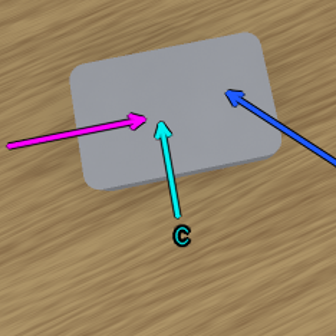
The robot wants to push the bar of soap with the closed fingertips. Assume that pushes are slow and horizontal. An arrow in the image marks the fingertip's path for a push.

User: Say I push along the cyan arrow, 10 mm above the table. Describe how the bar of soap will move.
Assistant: It slides, and turns clockwise by about 15° (seen from above).

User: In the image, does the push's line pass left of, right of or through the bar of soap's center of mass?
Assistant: Left of it

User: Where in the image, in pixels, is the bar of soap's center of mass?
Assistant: (176, 113)
